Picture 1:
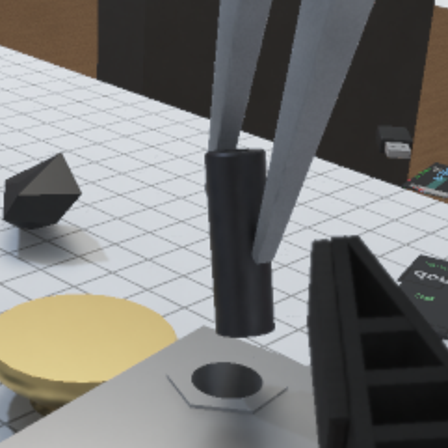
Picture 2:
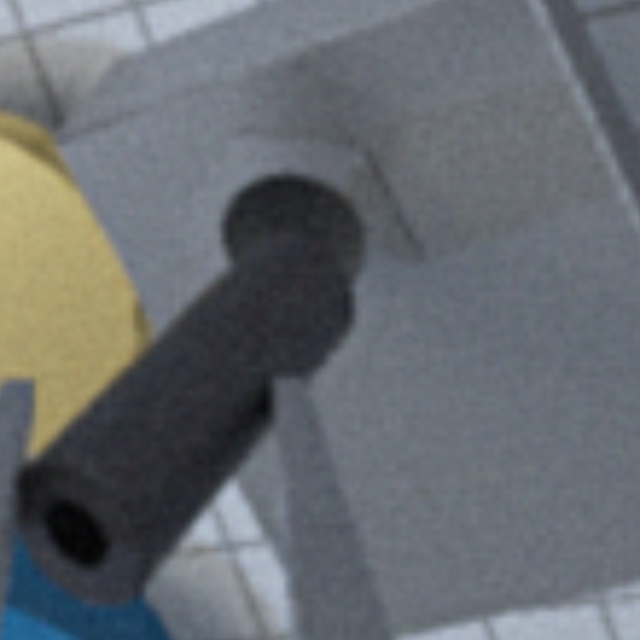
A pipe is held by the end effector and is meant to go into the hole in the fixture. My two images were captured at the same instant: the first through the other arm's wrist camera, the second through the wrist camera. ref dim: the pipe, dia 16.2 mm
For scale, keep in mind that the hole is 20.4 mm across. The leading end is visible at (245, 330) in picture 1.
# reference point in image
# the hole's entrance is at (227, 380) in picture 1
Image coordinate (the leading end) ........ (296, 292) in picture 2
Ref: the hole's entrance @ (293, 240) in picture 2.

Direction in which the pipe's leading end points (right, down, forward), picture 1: [0.05, 0.96, 0.27]
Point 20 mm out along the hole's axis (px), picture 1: (232, 316)

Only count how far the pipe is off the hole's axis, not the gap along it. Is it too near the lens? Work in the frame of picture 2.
Yes

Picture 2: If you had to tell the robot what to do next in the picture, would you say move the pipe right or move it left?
I'd say move it left.

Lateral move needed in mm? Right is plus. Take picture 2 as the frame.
-2 mm
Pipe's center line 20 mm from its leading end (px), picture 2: (218, 377)
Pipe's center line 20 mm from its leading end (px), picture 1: (241, 258)
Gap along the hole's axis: 17 mm
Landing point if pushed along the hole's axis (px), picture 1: (240, 383)

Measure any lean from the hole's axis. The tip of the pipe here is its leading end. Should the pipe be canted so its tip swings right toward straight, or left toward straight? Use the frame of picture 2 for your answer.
Left

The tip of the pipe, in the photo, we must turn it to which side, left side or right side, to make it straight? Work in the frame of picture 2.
left
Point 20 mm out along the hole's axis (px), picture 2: (265, 321)
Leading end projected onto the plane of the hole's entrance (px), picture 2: (317, 225)

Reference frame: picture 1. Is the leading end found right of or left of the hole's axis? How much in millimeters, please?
4 mm right

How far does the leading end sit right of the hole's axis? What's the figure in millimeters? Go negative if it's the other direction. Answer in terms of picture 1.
+4
